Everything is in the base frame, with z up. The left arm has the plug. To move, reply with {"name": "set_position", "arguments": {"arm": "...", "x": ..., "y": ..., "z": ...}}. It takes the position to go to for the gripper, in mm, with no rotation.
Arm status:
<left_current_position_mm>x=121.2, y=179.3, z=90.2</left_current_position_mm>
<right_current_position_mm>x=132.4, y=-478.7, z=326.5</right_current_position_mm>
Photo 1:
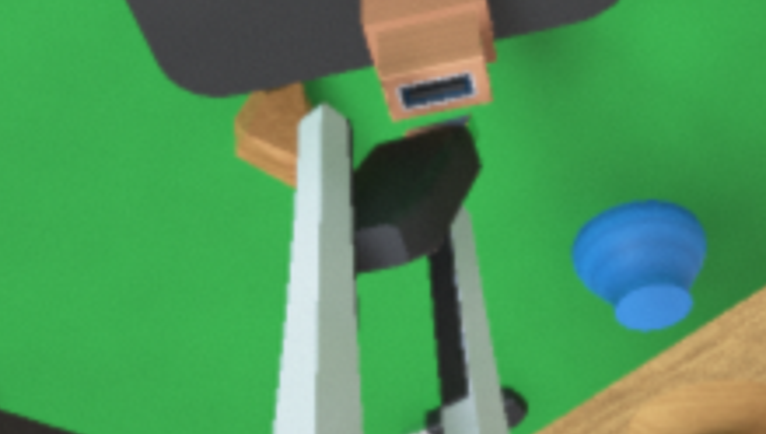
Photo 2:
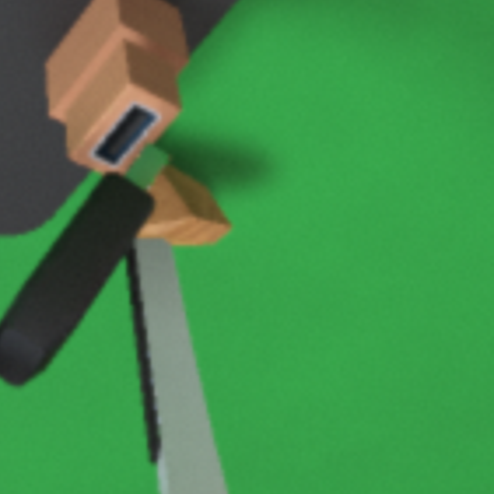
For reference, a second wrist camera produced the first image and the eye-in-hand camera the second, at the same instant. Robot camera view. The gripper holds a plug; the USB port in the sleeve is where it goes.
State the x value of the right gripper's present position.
132.4

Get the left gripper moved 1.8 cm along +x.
{"name": "set_position", "arguments": {"arm": "left", "x": 139.2, "y": 179.3, "z": 90.2}}

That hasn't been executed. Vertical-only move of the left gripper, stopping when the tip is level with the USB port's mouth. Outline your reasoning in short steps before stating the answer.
Now at x=121.2, y=179.3, z=90.2
Move by x=0.0, y=0.0, z=-7.5
x: 121.2 + 0.0 = 121.2
y: 179.3 + 0.0 = 179.3
z: 90.2 - 7.5 = 82.7
=> {"name": "set_position", "arguments": {"arm": "left", "x": 121.2, "y": 179.3, "z": 82.7}}
